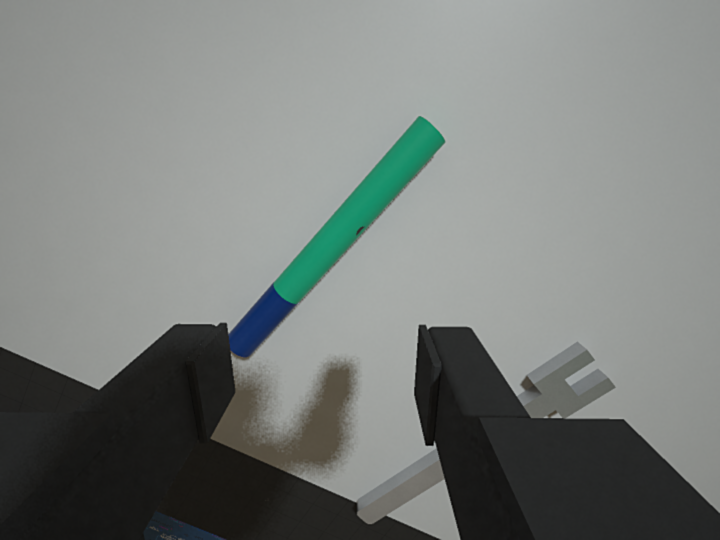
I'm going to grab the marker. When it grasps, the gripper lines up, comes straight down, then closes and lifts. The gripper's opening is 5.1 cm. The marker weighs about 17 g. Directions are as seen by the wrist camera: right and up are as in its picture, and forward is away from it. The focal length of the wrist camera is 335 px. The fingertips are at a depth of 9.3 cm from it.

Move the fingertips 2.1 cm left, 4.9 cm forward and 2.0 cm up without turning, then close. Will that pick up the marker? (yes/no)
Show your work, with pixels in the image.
Open fingertips: [226, 281] and [346, 282]
Their height above the table: 2.9 cm
Way in: clear.
Between the pads: nothing. They close 1.3 cm short of it.
Answer: no
